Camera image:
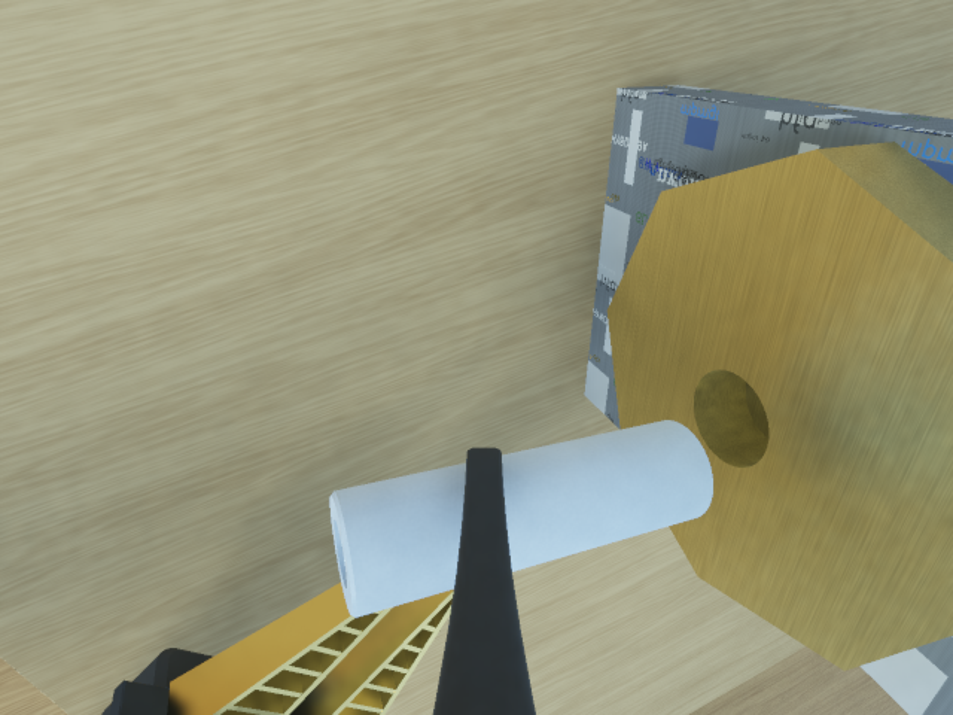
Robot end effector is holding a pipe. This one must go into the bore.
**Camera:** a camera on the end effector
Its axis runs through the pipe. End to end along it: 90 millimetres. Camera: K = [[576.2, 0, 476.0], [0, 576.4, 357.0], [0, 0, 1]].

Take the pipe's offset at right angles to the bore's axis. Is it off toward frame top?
No
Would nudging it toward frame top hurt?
No
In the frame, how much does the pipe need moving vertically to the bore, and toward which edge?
9.4 mm, toward the top edge
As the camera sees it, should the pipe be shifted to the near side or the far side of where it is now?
the far side
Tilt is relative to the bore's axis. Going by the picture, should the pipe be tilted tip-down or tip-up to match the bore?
tip-up
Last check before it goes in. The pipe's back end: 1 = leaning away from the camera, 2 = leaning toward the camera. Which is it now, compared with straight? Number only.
2
